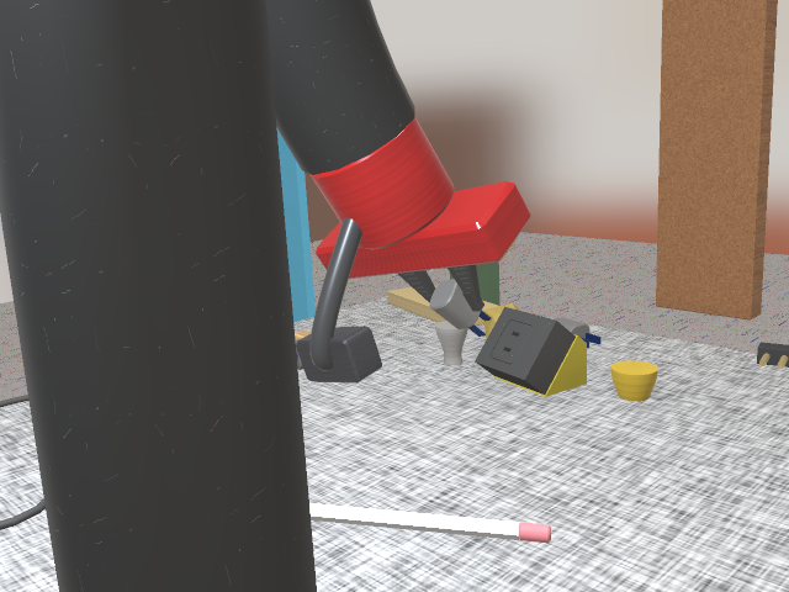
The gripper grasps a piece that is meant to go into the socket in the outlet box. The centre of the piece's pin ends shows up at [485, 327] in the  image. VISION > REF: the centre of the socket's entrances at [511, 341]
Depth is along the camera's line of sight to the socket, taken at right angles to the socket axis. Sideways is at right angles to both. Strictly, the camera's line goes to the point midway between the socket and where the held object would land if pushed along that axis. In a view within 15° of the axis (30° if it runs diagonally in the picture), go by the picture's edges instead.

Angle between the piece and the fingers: 18 degrees
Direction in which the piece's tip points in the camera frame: [0.71, 0.54, 0.45]
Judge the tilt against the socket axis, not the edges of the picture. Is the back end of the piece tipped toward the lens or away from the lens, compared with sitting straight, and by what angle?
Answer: Away from the lens, 7°
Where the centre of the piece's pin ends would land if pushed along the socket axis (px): [508, 345]
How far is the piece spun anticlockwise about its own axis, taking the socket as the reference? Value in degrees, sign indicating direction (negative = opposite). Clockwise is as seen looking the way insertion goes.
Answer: 17
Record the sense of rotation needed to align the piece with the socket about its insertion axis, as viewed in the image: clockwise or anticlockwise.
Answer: clockwise
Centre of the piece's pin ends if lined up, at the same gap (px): [487, 323]
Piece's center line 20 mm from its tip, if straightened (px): [467, 313]
